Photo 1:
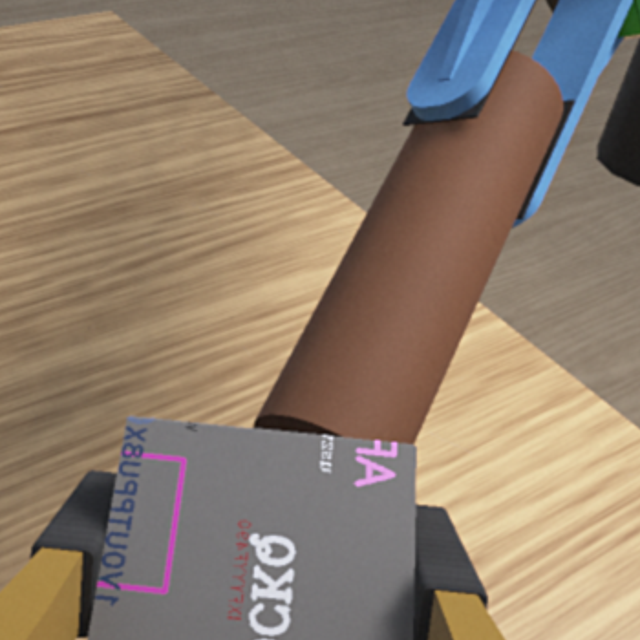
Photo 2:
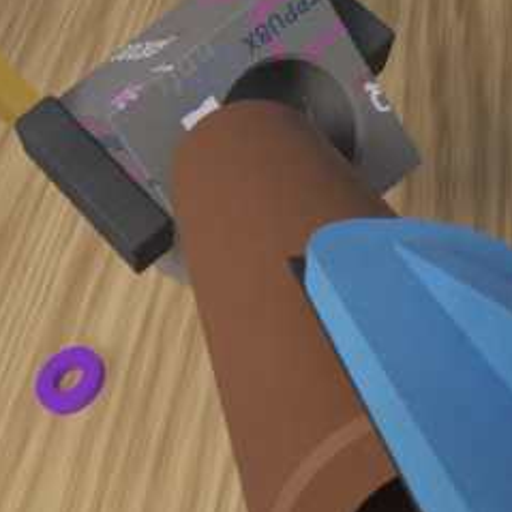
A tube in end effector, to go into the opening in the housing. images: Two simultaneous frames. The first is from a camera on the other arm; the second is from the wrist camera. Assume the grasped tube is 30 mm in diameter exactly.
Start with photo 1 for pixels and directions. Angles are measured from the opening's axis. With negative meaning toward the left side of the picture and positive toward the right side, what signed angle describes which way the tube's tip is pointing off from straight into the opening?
-20.8°
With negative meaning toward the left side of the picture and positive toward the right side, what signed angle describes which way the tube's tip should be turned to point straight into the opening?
+20.8°
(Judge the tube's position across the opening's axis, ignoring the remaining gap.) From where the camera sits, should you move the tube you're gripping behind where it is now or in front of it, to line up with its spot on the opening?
Behind
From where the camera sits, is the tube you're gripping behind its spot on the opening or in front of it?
In front
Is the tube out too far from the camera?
No
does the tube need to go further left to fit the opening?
yes
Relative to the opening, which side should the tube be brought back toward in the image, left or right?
Left
